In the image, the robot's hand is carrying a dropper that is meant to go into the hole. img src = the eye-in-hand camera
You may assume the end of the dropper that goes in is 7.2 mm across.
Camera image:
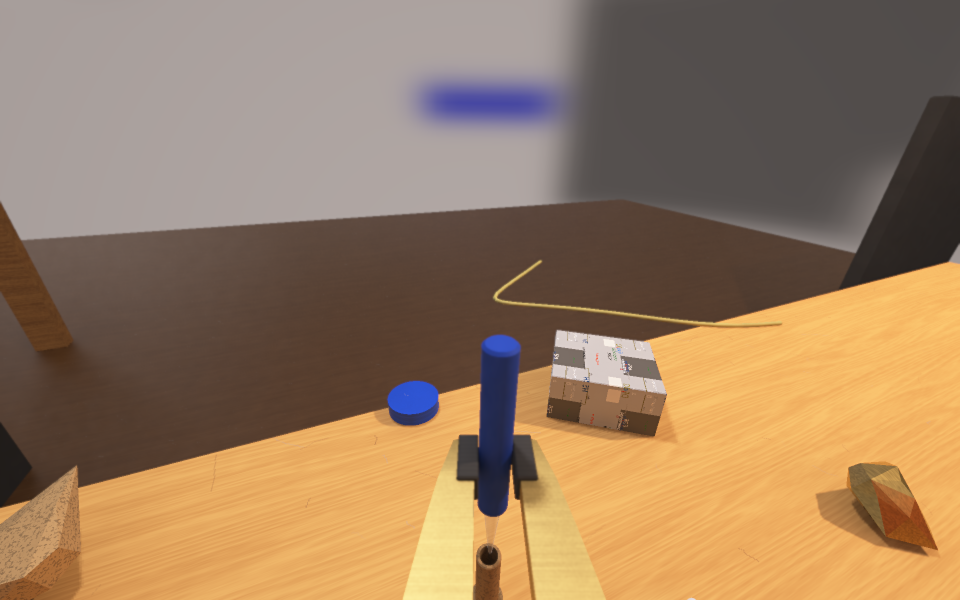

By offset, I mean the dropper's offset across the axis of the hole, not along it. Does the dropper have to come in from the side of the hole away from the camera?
Yes
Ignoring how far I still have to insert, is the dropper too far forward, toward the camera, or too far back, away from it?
It's too far back.
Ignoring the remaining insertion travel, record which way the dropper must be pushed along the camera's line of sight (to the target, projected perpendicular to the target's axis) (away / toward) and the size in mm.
Toward, 0.9 mm
